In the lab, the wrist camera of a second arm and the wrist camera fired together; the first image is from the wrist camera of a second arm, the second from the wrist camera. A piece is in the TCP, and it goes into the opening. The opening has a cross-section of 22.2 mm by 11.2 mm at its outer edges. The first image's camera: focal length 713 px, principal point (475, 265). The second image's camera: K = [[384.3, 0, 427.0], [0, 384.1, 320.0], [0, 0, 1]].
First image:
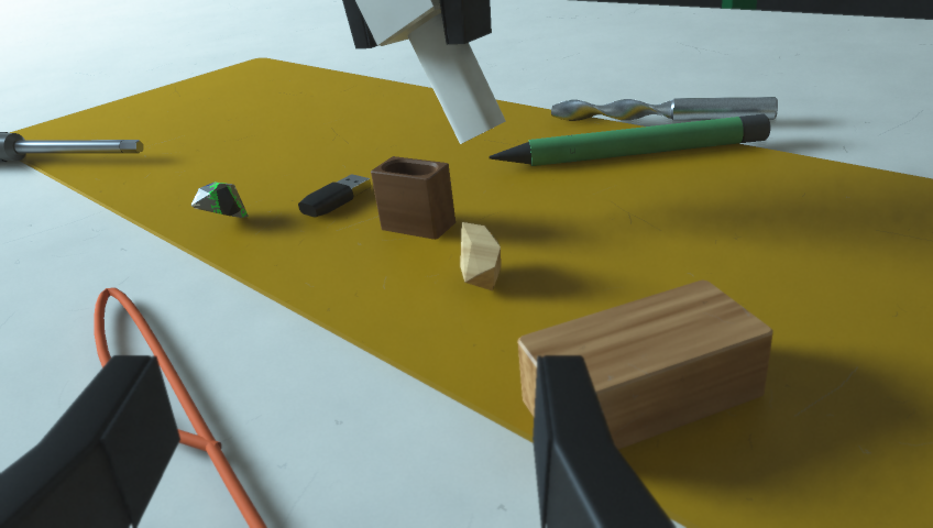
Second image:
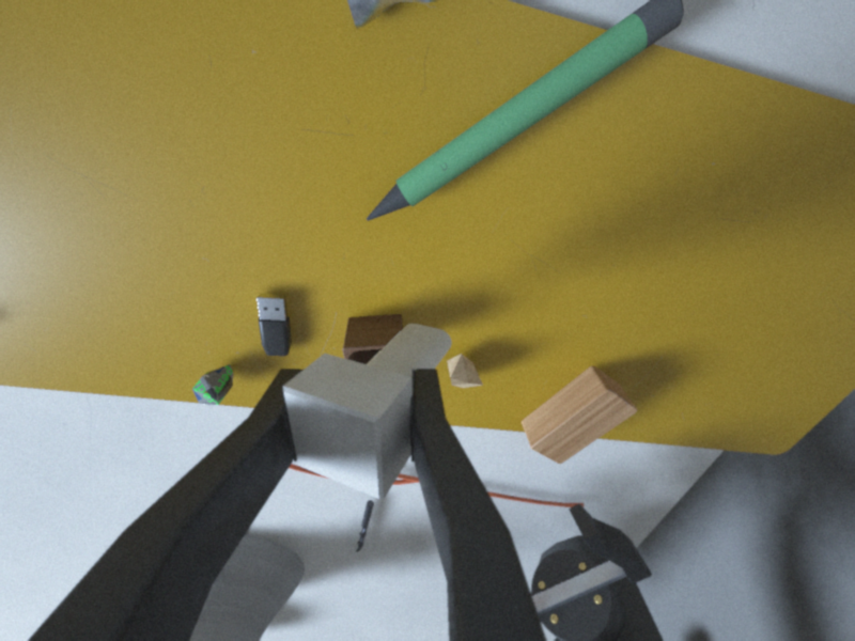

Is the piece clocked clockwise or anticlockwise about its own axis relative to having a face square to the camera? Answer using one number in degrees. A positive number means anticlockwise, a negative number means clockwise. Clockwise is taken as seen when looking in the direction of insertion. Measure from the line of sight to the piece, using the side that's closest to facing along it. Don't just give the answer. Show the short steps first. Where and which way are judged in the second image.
Across its tip, its midline runs from (404, 332) to (451, 343)
Square to the camera, that would run from (407, 320) to (446, 354)
So it's rolled about 34° anticlockwise
Answer: 34

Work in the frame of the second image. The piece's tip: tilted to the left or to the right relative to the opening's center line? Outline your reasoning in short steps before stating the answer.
Tip at (427, 337)
50 mm back along its center line: (362, 411)
If it were straight, that would be at (439, 432)
The difference has a component of 76.3 px to the left
At about 3.25 px/mm, that's 76.3 / 3.25 = 23.5 mm
Its back end leans asin(23.5 / 50) = 28° that way, so its tip points to the right
Answer: Right

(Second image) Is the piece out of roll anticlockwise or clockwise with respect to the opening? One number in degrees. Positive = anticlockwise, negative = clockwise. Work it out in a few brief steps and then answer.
Across its tip, its midline runs from (404, 332) to (451, 343)
Matched to the opening, that would run from (404, 332) to (451, 342)
So it's rolled about 2° clockwise
Answer: -2

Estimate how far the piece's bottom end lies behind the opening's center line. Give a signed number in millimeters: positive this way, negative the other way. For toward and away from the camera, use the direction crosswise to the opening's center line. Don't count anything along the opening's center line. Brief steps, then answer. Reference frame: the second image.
The second image: tip at (427, 337), opening at (374, 360)
The first image: tip at (482, 133), opening at (409, 166)
Let g be the gap along the axis, d the offset away from the second image's camera, and s the offset to the right in the second image
s ≈ 23.2 mm
In the second image it looks -10.5 mm out along the axis: 0.63 g + 0.77 d - 0.08 s = -10.5
In the first image it looks 8.8 mm out along the axis: 0.93 g - 0.29 d - 0.24 s = 8.8
Solving: g = 9.5 mm, d = -19.0 mm
Answer: -19.0

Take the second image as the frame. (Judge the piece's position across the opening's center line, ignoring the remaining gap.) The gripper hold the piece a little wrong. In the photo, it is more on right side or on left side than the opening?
Right side

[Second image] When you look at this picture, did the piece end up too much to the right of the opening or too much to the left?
right

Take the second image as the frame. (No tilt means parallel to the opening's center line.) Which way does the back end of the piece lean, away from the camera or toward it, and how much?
Toward the camera, 5 degrees.

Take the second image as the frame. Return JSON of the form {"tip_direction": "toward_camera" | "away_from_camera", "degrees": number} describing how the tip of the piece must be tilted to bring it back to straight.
{"tip_direction": "toward_camera", "degrees": 5}
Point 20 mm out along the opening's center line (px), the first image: (401, 117)
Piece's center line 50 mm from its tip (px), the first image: (424, 11)
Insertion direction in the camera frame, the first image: [0.10, 0.86, 0.51]
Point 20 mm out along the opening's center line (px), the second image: (372, 390)
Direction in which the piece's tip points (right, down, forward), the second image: [0.40, -0.42, 0.81]
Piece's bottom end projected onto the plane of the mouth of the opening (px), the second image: (425, 324)
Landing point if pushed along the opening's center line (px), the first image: (485, 156)
